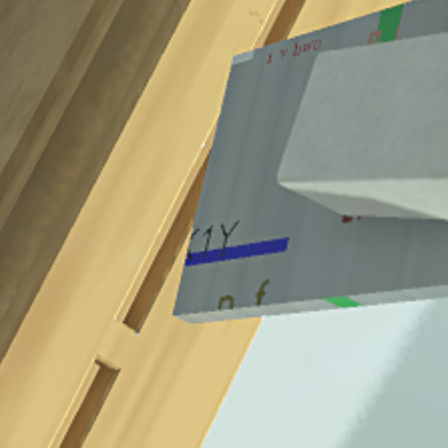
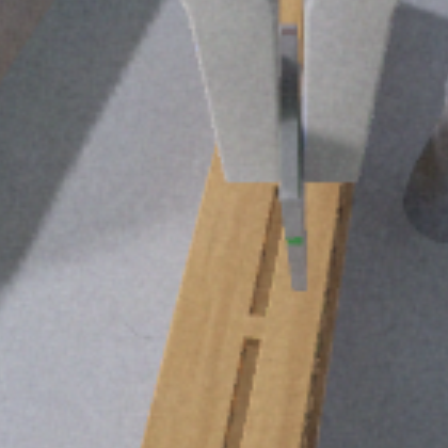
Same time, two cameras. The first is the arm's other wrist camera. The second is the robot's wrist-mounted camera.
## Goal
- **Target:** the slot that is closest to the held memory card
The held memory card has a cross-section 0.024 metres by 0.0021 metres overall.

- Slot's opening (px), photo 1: (185, 208)
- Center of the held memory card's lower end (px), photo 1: (211, 187)
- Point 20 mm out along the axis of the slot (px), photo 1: (316, 214)
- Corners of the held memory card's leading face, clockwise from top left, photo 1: (231, 56), (249, 66), (189, 324), (170, 315)
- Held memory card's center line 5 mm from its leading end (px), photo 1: (249, 179)
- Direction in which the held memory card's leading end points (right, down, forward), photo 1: [-0.58, 0.13, 0.80]
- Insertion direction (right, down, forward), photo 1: [-0.50, -0.01, 0.87]
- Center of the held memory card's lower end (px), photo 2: (299, 215)
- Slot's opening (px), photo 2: (271, 247)
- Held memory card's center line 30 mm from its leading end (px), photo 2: (290, 114)
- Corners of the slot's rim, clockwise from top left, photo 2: (276, 185), (290, 187), (266, 315), (250, 313)
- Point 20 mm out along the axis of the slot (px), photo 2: (268, 173)
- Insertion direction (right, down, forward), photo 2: [0.02, 0.55, 0.83]
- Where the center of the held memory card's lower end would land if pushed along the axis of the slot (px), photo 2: (298, 250)
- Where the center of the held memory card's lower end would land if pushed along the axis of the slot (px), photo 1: (149, 185)
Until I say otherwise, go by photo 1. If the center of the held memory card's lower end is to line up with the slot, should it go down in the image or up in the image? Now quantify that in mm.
Down, 2.0 mm
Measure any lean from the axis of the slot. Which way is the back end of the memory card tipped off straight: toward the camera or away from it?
The back end is tipped away from the camera.
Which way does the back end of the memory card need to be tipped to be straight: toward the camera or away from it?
The back end needs to be tipped toward the camera.
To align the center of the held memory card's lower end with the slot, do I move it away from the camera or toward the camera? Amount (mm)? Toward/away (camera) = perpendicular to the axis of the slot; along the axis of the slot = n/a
Away, 3.9 mm
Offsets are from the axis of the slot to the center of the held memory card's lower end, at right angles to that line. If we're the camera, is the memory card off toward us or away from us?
toward us
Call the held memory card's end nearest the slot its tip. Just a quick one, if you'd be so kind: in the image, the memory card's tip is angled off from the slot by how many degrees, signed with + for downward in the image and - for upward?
+9°
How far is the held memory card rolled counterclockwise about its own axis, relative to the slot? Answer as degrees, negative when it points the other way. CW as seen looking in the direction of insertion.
9
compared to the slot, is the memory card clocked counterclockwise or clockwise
counterclockwise
